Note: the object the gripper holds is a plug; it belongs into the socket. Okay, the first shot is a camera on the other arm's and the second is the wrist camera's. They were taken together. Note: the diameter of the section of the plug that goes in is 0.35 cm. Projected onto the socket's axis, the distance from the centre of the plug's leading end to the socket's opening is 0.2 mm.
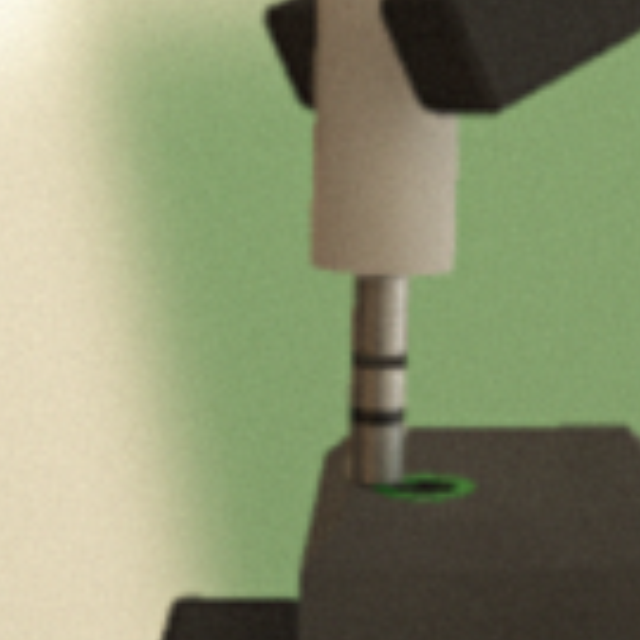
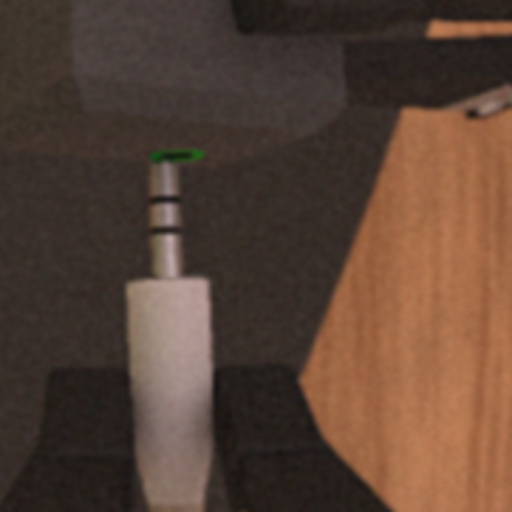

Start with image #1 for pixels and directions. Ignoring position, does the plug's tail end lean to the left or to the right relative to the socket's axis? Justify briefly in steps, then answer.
Tip at [374, 484]
20 mm back along its center line: [384, 170]
If it were straight, that would be at [372, 170]
The difference has a component of 11.6 px to the right
At about 16.18 px/mm, that's 11.6 / 16.18 = 0.7 mm
Its tail end leans asin(0.7 / 20) = 2° that way, so its tip points to the left
So: right
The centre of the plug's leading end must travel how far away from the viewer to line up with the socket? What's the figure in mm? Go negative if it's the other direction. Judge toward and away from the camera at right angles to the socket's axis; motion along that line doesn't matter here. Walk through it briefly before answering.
Image #1: tip at [374, 484], socket at [424, 487]
Image #2: tip at [162, 162], socket at [176, 155]
Let g be the gap along the axis, d the offset away from image #1's camera, and s the offset to the right in image #1
s ≈ -3.1 mm
In image #1 it looks 0.2 mm out along the axis: 0.97 g + 0.24 d = 0.2
In image #2 it looks -1.6 mm across the axis (right is positive): -0.86 d + 0.51 s = -1.6
Solving: g = 0.2 mm, d = 0.0 mm
So: 0.0
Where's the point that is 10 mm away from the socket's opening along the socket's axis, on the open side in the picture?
[424, 332]
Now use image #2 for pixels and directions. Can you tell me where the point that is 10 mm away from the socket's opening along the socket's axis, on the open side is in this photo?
[178, 243]
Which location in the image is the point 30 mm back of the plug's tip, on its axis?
[172, 424]
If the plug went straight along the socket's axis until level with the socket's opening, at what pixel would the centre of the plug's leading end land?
[162, 160]
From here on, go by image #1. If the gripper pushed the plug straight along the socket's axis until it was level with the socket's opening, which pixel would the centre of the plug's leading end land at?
[374, 487]
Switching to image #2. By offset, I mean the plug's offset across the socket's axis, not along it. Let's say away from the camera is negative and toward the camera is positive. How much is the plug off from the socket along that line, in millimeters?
-2.7 mm
